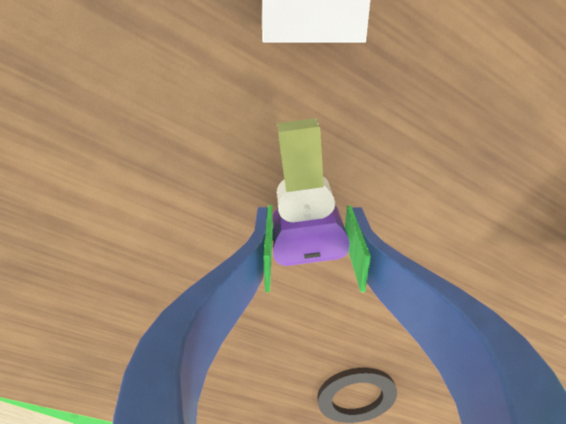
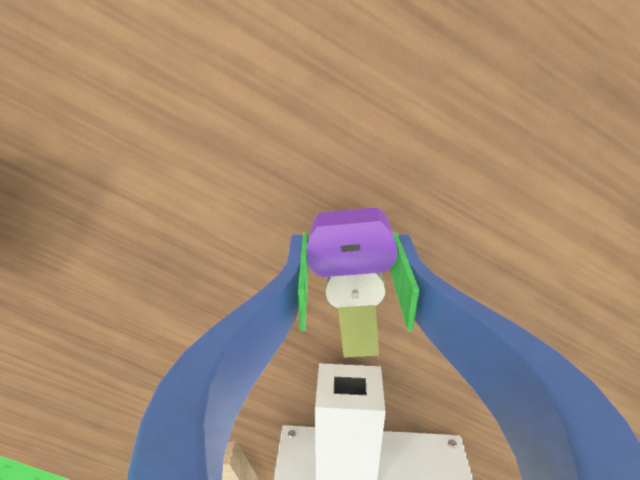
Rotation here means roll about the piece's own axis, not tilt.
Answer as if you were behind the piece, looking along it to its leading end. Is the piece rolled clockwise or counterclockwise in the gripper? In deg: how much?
4° clockwise
